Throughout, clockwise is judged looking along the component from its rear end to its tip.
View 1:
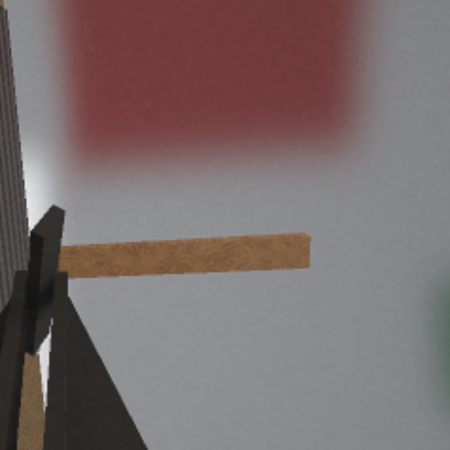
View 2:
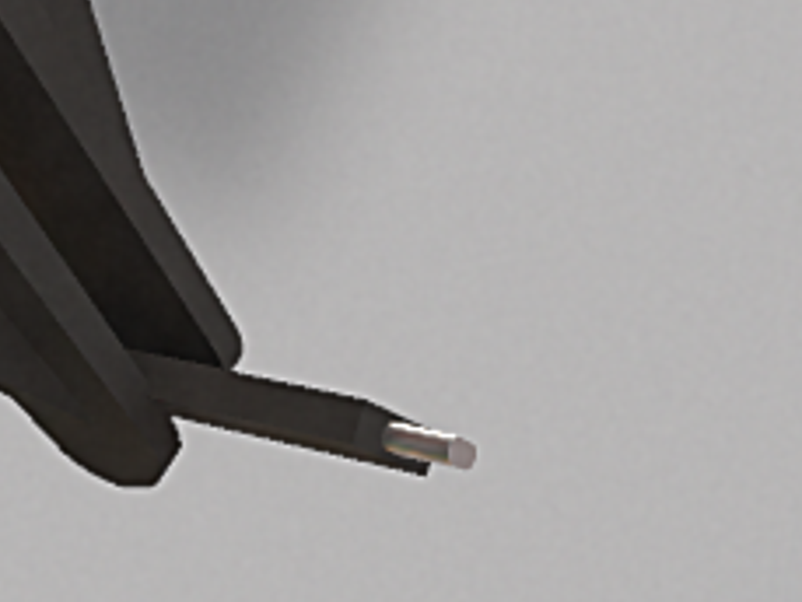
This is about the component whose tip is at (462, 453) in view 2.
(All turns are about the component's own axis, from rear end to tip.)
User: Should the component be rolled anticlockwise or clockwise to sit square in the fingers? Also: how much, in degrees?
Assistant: anticlockwise, 28°
